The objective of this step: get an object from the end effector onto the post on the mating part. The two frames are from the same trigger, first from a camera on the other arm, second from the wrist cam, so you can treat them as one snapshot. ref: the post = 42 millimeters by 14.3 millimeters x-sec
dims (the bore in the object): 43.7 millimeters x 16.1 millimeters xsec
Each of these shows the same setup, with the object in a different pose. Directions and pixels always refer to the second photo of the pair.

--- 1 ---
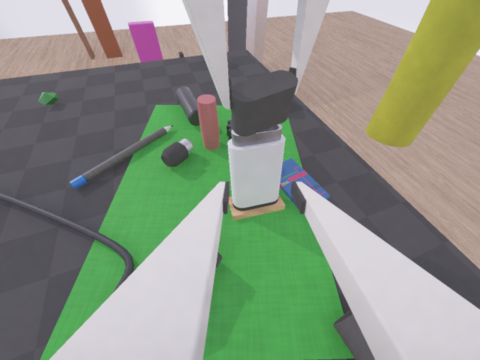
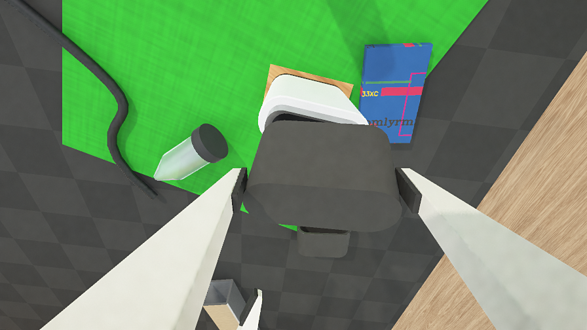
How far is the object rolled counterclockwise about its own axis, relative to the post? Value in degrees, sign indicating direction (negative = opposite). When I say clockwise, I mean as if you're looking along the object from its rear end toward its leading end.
13

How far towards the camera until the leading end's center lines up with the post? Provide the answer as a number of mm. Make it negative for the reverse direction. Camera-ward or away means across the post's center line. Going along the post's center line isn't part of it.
1

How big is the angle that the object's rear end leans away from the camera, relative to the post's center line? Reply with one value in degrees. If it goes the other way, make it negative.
17
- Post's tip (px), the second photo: (316, 136)
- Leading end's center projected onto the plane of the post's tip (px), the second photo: (322, 137)

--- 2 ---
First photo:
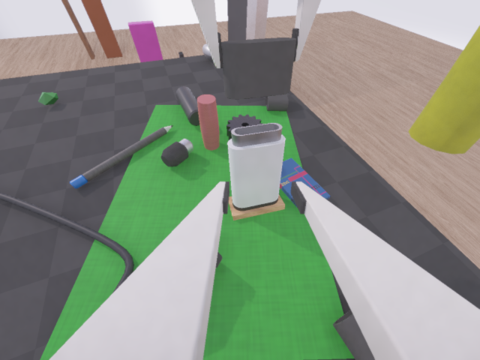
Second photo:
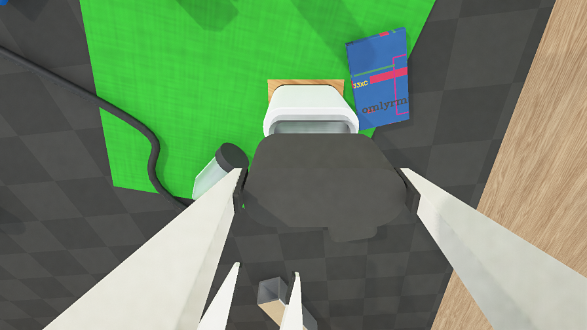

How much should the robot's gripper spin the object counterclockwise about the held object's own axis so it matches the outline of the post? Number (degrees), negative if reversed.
0

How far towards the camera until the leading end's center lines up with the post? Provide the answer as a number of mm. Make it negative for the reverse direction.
0

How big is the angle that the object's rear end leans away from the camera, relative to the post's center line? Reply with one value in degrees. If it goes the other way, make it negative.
0
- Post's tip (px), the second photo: (312, 134)
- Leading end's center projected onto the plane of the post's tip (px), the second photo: (312, 134)

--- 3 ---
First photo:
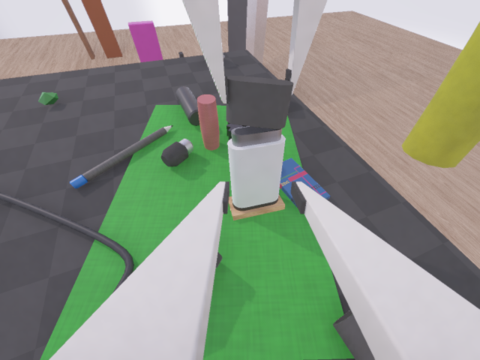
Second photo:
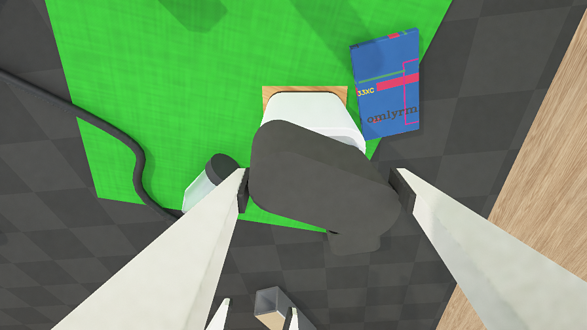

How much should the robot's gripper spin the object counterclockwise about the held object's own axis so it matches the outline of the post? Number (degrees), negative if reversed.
23

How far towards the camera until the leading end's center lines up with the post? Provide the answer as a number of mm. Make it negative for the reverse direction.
-4

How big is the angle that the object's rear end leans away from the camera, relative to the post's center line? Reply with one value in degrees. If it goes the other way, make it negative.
-1
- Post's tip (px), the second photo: (311, 160)
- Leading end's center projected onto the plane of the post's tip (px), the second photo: (311, 152)

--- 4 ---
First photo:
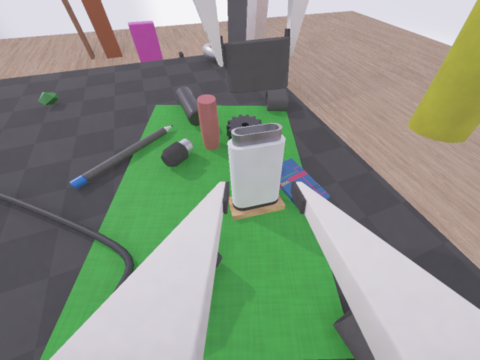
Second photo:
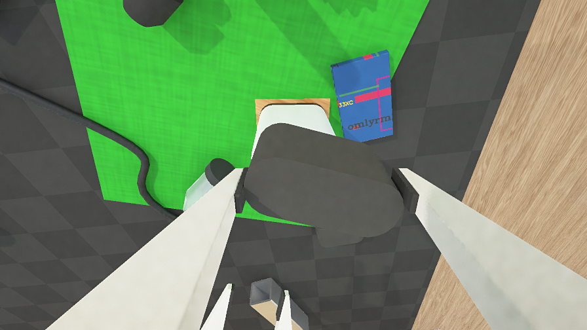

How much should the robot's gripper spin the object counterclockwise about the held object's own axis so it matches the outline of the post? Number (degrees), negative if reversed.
15

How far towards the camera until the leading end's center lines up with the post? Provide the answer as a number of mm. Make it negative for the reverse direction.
-18

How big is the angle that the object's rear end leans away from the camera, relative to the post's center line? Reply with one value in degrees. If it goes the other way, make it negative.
-2
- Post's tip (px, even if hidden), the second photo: (298, 167)
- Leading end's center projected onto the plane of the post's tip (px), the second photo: (311, 132)

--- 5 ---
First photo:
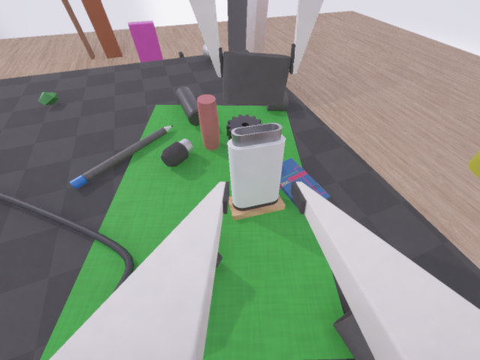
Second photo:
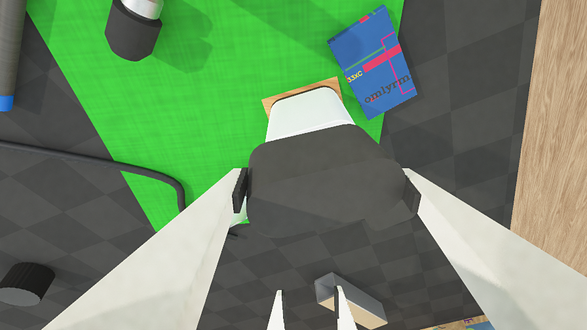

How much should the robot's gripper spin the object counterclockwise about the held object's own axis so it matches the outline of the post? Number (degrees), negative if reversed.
6

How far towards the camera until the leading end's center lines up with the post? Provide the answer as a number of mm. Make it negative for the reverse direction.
-11

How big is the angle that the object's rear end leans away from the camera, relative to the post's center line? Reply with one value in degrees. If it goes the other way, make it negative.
-1
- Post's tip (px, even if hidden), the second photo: (313, 157)
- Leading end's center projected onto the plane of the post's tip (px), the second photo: (306, 137)
